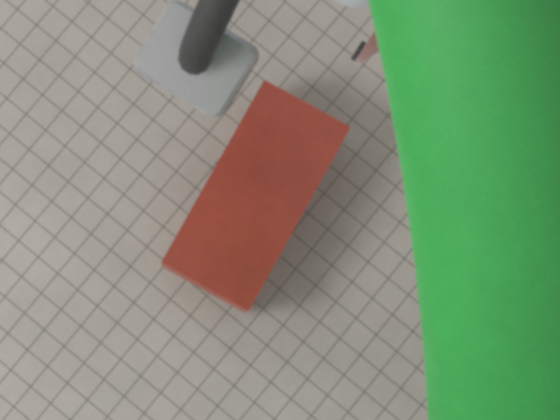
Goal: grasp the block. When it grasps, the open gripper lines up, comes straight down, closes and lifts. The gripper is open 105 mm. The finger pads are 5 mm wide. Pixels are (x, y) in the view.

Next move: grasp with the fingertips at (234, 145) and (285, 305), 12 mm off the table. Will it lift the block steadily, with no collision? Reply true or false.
false
